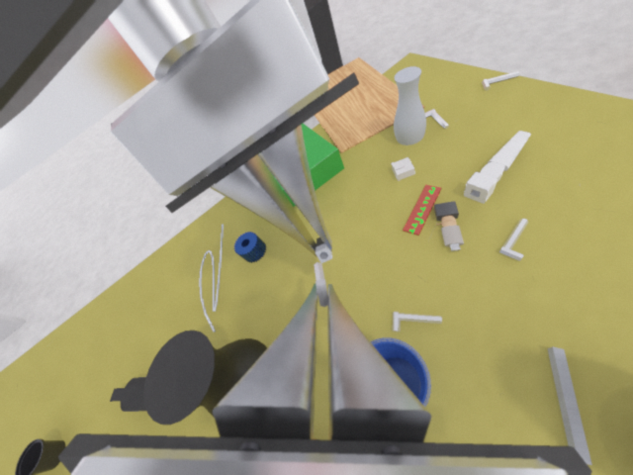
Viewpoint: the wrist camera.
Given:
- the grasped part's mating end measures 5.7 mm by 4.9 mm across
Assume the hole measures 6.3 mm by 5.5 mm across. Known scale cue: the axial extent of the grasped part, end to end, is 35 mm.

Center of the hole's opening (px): (323, 255)
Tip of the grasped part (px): (318, 265)
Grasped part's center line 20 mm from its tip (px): (321, 284)
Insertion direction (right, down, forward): [0.02, -0.43, 0.90]
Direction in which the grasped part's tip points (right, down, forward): [-0.09, -0.47, 0.87]
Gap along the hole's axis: 11.5 mm
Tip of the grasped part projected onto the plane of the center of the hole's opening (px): (318, 257)
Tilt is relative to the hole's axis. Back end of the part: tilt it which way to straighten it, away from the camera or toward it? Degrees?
Toward the camera, 3°
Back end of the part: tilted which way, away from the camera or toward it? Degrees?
Away from the camera, 3°
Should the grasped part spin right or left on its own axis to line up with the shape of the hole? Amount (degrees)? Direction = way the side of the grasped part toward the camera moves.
Can't tell exactly from this view: somewhere between 31° left and 1° right. A closer look or another angle would help.
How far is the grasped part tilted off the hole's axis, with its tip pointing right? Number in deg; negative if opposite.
-7
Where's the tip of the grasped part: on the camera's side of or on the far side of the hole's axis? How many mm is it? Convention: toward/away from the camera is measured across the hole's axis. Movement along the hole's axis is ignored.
1.2 mm to the far side
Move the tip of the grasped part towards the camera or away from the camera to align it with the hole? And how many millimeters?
1.2 mm towards
